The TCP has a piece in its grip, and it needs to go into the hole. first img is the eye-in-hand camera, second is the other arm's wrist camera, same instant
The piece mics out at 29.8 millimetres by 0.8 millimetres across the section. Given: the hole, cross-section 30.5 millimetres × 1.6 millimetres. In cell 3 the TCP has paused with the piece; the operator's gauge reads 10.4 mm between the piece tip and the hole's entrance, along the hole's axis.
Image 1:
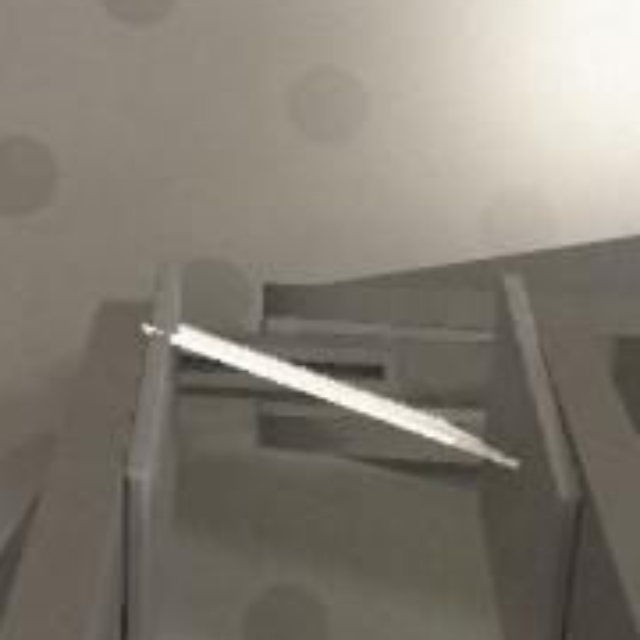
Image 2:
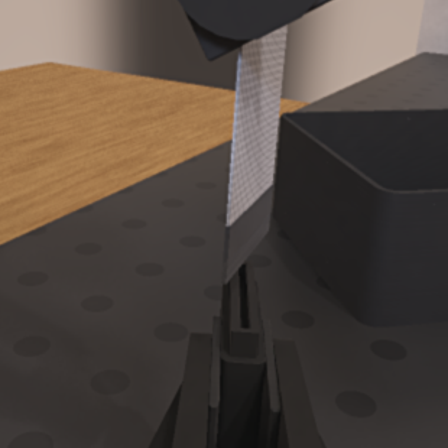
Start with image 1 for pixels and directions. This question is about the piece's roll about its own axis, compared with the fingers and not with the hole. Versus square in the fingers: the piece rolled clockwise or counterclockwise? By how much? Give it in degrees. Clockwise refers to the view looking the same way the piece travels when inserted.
clockwise, 17°
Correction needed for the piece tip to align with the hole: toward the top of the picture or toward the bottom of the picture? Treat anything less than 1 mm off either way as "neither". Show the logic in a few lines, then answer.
Tip at (307, 372), hole at (252, 366)
Gap along the axis ≈ 10.4 mm
Pushed straight in, it lands at (304, 369)
Its miss has a component of 3.4 px toward the bottom of the picture
Scale that way ≈ 8.81 px/mm
Offset = 3.4 / 8.81 = 0.4 mm
So: neither
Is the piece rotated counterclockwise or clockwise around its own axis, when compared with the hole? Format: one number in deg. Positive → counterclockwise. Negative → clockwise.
-17
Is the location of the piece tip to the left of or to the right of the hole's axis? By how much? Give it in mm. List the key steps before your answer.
Tip at (307, 372), hole at (252, 366)
Gap along the axis ≈ 10.4 mm
Pushed straight in, it lands at (304, 369)
Its miss has a component of 52.3 px right
Scale that way ≈ 8.63 px/mm
Offset = 52.3 / 8.63 = 6.1 mm
So: right, 6.1 mm
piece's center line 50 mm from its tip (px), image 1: (328, 393)
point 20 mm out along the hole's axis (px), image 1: (251, 372)
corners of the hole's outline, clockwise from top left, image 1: (121, 353), (384, 366), (383, 380), (120, 366)
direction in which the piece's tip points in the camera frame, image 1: [0.02, 0.18, 0.98]
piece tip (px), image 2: (247, 254)
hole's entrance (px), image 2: (243, 291)
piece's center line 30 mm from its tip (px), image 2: (261, 89)
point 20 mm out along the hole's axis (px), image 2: (251, 195)
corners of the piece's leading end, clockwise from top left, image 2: (264, 230), (268, 231), (226, 283), (222, 282)
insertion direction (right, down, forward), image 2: [-0.05, 0.95, 0.31]
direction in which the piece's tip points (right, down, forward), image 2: [-0.05, 0.95, 0.31]
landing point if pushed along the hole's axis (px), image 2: (243, 304)
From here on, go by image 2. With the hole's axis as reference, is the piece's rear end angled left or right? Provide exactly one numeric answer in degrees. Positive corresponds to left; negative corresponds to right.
0
